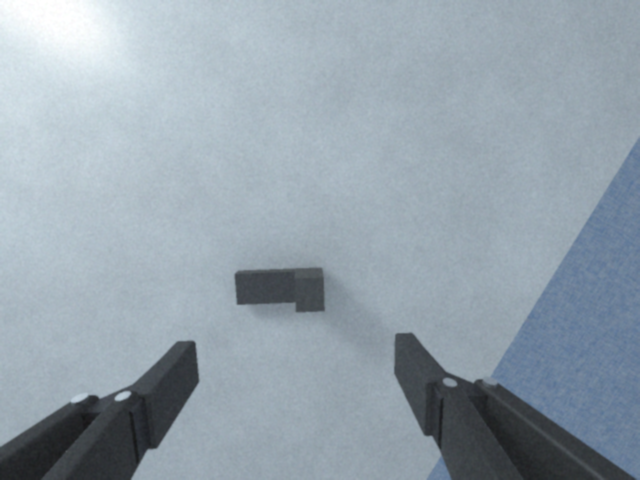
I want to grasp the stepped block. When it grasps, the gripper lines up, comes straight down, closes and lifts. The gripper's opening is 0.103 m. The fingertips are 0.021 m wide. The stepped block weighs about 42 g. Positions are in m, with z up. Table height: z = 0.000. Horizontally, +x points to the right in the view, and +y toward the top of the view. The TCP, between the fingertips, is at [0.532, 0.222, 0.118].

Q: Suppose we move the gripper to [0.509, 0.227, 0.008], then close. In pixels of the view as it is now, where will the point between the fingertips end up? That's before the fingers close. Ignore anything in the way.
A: [279, 284]

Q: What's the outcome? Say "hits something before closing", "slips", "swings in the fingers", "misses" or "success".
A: success

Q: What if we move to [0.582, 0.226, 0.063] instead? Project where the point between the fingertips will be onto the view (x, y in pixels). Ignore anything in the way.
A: [368, 308]

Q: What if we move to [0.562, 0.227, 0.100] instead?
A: [349, 331]
